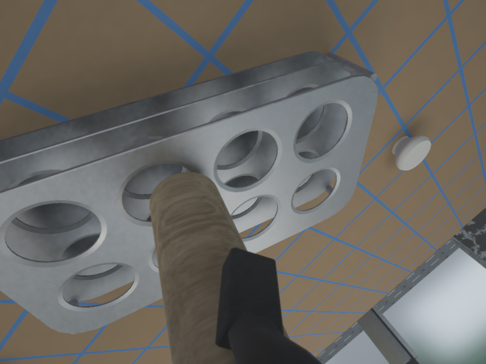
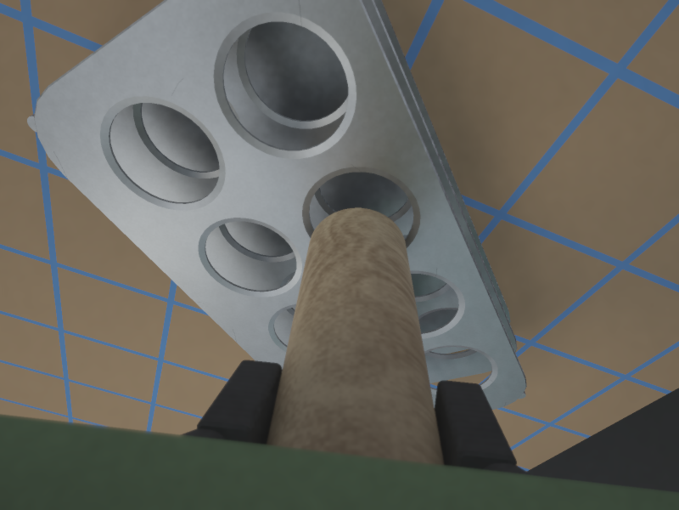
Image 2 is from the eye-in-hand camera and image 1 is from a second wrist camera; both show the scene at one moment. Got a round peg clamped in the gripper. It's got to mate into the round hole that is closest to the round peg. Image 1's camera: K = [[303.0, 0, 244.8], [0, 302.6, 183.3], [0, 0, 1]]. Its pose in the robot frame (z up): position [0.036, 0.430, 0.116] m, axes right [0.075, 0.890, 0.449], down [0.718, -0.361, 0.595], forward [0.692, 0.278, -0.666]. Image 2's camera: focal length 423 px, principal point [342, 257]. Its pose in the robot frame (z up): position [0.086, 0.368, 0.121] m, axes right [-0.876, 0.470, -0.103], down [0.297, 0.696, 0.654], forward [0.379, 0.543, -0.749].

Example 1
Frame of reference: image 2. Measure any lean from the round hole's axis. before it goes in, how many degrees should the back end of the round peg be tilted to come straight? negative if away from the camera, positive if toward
-10°
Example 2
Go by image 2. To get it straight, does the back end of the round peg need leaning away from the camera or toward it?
Away from the camera
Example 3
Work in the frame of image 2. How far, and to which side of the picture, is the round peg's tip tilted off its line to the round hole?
3° to the left
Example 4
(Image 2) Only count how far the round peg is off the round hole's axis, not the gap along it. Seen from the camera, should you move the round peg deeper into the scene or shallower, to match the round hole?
Shallower
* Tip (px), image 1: [185, 201]
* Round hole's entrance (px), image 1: [161, 195]
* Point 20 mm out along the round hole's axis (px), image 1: [175, 228]
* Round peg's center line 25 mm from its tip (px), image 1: [197, 240]
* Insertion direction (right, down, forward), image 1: [-0.45, -0.60, 0.67]
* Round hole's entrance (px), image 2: [360, 219]
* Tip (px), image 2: [357, 252]
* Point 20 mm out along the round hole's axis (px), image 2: [355, 263]
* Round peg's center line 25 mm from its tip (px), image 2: [356, 301]
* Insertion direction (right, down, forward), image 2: [0.10, -0.65, 0.75]
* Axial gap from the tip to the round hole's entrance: 3.9 mm
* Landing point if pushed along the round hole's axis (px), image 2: [358, 244]
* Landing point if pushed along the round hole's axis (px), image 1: [182, 196]
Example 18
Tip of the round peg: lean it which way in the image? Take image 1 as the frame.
Left
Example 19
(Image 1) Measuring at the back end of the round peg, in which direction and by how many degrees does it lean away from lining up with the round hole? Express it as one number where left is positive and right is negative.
+6°
